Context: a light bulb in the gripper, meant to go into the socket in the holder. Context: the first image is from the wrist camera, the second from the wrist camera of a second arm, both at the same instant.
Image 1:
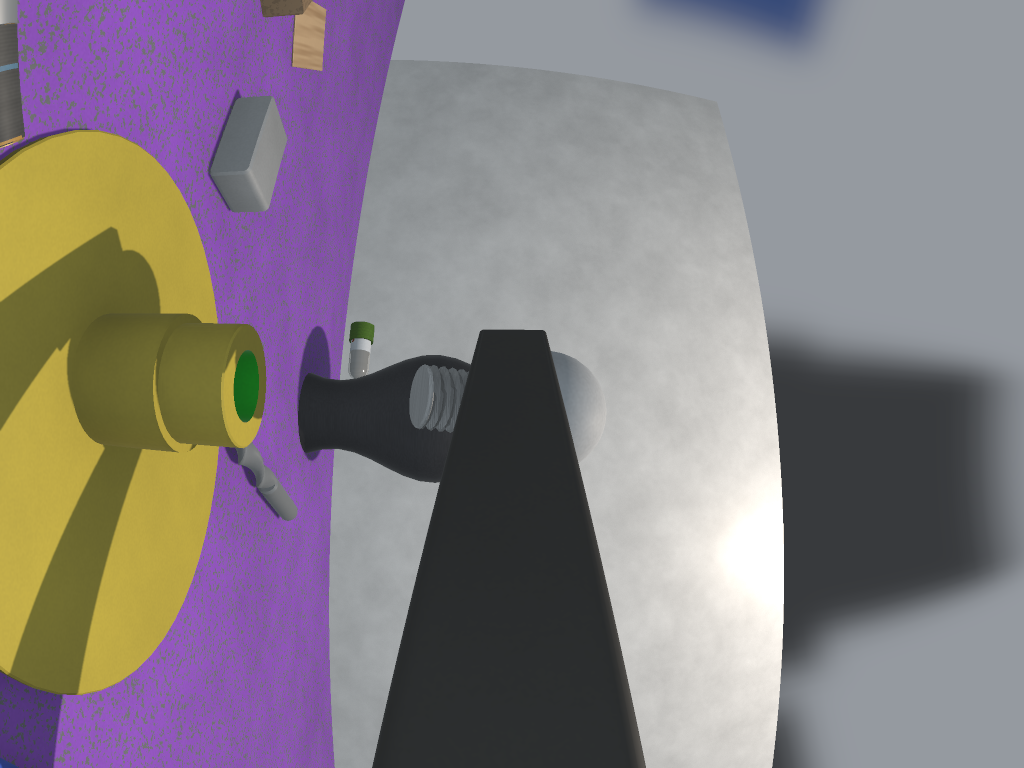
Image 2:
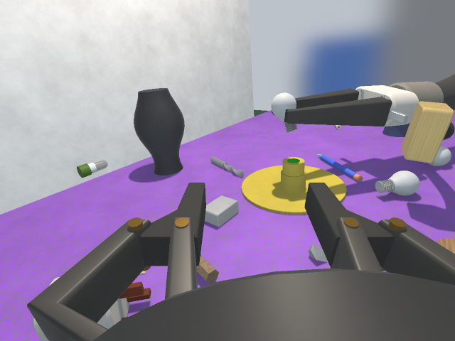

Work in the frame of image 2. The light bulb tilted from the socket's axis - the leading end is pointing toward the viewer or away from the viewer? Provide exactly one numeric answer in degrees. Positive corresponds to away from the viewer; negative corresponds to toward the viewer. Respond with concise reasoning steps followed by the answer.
If it were straight, the light bulb would be seen about 74° from end-on
It's seen about 85° from end-on
Its tail end leans 85 - 74 = 11° away from the viewer, so its leading end points toward the viewer
Final answer: -11
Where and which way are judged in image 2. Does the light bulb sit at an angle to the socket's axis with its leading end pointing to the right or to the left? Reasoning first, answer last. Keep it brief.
Leading end at (292, 131)
30 mm back along its center line: (284, 106)
If it were straight, that would be at (292, 105)
The difference has a component of 8.8 px to the left
At about 0.9 px/mm, that's 8.8 / 0.9 = 9.8 mm
Its tail end leans asin(9.8 / 30) = 19° that way, so its leading end points to the right
Final answer: right
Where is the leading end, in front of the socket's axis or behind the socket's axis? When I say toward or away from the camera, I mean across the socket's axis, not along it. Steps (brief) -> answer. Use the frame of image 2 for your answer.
Image 2: leading end at (292, 131), socket at (293, 160)
Image 1: leading end at (418, 396), socket at (247, 386)
Let g be the gap along the axis, d the offset away from image 2's camera, and s the offset to the right in image 2
s ≈ -1.7 mm
In image 2 it looks 35.0 mm out along the axis: 0.93 g + 0.37 d = 35.0
In image 1 it looks 0.5 mm across the axis (down is positive): 0.98 d + 0.22 s = 0.5
Solving: g = 37.3 mm, d = 0.9 mm
Final answer: behind
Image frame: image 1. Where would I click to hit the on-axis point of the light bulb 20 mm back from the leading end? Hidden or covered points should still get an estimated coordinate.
(503, 406)
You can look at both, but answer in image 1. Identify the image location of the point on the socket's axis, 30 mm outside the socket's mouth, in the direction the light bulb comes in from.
(382, 392)
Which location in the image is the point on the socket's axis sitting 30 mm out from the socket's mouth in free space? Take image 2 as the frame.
(293, 137)
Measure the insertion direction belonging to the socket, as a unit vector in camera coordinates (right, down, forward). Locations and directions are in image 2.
[0.09, 0.91, 0.40]
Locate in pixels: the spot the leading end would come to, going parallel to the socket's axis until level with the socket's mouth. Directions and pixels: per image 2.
(292, 160)
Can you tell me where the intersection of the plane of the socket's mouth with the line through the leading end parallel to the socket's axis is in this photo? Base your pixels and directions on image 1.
(249, 388)
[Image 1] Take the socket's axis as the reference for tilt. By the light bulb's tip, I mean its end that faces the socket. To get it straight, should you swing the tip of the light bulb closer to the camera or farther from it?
farther
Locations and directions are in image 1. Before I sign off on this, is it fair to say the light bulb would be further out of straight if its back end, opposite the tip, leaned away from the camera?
Yes
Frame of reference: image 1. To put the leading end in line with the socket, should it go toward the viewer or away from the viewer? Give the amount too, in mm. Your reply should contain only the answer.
toward, 1.8 mm
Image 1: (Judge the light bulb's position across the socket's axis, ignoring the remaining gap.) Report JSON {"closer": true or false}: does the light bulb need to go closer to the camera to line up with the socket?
{"closer": true}
